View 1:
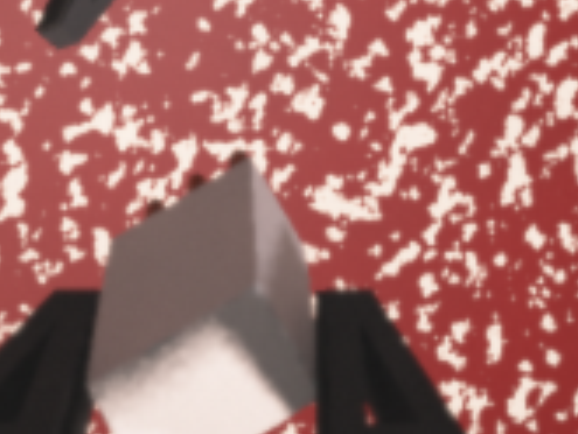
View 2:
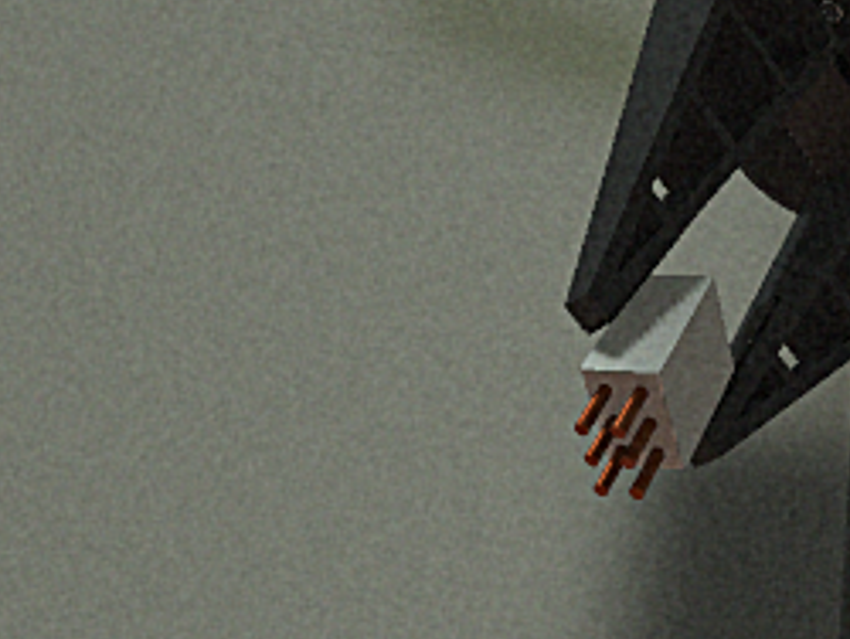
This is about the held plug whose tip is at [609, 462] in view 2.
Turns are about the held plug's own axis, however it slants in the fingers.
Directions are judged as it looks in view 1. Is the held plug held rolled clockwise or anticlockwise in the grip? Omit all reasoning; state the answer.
Anticlockwise
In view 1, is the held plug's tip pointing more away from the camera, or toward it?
Away
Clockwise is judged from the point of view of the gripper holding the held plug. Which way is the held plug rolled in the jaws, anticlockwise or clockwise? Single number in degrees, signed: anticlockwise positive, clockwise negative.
29
